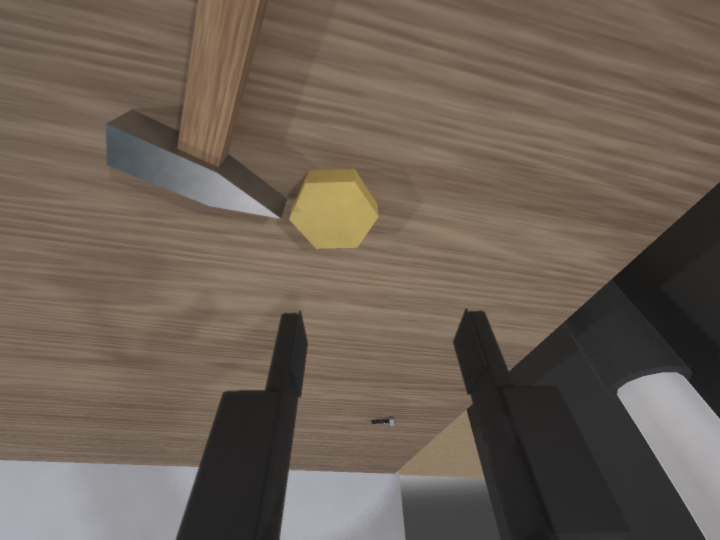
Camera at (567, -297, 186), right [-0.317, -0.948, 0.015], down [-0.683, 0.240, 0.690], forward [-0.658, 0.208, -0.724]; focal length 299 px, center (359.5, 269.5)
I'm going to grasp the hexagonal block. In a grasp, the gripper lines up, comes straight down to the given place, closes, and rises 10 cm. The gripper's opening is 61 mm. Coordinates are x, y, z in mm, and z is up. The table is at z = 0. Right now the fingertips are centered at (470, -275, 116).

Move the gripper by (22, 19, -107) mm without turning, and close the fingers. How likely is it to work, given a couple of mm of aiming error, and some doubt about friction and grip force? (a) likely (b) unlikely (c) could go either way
c

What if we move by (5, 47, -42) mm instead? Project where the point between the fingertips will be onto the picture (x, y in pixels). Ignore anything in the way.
(286, 272)

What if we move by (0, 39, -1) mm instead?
(293, 342)

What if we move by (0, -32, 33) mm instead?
(495, 397)

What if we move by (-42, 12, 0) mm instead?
(380, 379)

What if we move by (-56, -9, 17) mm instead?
(434, 417)

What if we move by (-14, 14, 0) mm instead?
(359, 351)

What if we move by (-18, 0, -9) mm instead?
(391, 332)
